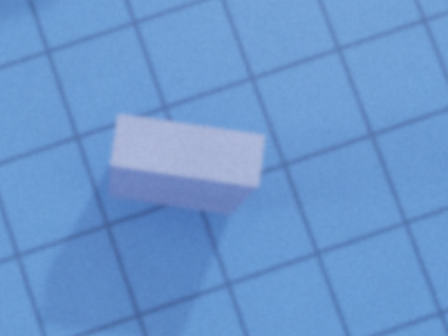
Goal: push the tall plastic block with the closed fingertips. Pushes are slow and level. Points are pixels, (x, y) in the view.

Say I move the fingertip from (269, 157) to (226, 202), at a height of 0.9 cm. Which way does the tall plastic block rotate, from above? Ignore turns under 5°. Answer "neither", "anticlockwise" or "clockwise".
clockwise
